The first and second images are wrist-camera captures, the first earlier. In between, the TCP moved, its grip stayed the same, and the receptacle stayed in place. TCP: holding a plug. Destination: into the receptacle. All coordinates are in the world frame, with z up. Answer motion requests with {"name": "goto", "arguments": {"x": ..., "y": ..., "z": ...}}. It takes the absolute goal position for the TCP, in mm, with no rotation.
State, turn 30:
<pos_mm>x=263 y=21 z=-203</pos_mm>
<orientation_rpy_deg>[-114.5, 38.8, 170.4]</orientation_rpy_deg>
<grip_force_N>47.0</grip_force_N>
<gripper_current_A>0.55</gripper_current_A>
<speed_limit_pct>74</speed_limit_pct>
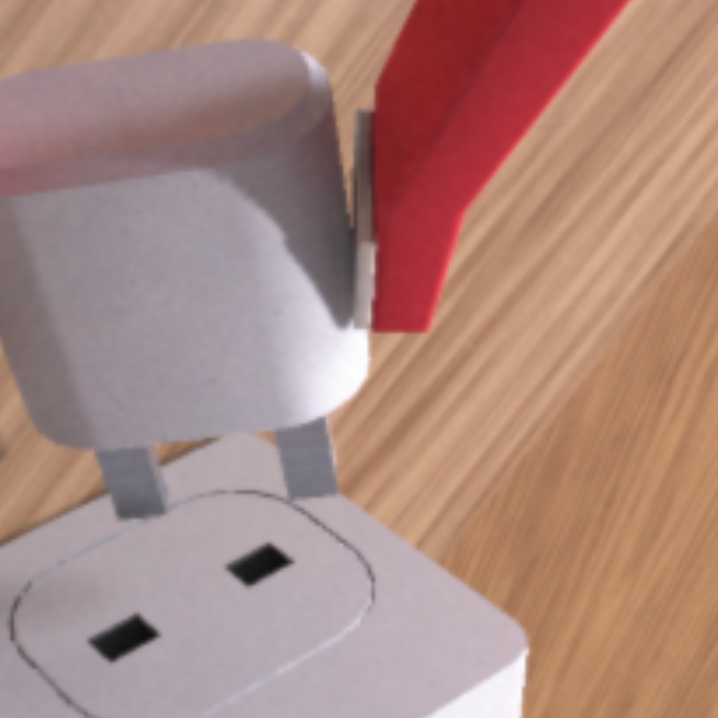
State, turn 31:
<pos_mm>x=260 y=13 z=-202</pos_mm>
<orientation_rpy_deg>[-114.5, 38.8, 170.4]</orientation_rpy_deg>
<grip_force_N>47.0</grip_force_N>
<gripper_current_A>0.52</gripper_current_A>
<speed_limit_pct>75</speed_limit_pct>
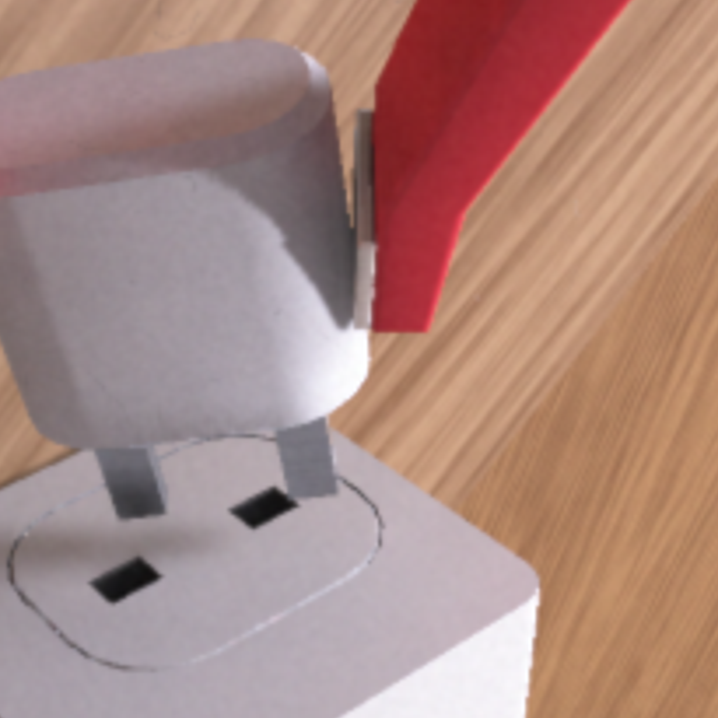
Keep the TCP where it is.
{"name": "goto", "arguments": {"x": 260, "y": 13, "z": -202}}
